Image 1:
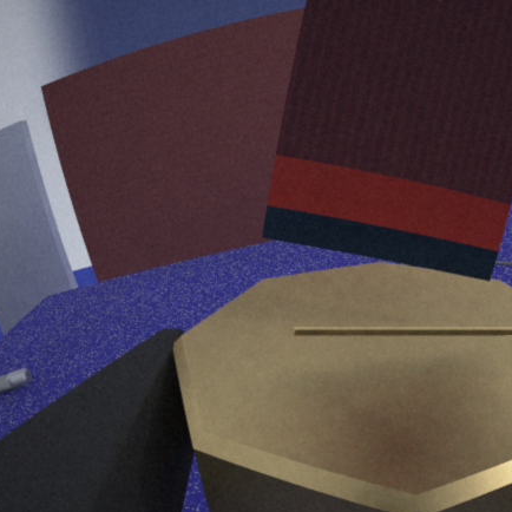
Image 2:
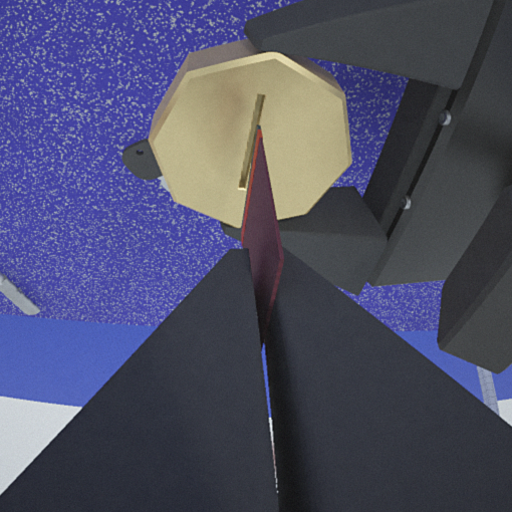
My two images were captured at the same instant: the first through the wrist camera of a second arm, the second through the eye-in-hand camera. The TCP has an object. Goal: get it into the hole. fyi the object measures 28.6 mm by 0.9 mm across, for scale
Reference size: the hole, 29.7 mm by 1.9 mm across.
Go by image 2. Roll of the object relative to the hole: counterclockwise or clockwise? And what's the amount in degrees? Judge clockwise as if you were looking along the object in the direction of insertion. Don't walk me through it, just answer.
counterclockwise, 1°
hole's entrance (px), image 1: (409, 331)
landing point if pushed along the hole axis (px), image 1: (377, 330)
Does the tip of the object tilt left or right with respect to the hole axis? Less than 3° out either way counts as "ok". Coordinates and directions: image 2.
ok
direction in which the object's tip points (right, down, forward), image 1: [-0.20, 0.91, 0.37]
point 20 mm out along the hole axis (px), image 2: (258, 189)
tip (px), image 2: (250, 178)
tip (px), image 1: (379, 258)
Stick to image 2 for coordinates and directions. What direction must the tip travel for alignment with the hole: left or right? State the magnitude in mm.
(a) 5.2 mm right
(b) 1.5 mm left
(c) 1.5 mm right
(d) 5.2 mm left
c
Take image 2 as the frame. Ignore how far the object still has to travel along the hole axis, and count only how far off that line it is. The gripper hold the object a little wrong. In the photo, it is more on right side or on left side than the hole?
Left side
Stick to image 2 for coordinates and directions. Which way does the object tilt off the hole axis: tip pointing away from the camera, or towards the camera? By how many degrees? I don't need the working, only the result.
away, 12°
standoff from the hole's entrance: 9.8 mm
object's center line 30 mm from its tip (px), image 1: (433, 14)
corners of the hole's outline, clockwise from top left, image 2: (257, 94), (265, 95), (245, 189), (238, 188)
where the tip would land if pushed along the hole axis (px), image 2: (247, 157)
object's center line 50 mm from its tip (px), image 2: (260, 307)
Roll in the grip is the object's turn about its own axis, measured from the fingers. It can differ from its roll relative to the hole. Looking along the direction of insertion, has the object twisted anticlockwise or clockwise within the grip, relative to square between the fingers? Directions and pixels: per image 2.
clockwise
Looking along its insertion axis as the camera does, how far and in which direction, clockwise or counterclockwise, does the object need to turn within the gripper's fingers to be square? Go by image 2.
It needs to turn 8° counterclockwise in the fingers.
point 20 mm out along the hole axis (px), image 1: (416, 176)
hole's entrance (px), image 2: (251, 144)
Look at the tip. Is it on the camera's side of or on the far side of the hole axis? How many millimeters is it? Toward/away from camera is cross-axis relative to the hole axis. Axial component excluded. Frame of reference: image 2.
far side, 3.8 mm
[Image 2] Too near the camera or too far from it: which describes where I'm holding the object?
Too far from it.
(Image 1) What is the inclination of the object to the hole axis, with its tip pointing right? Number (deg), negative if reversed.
-11
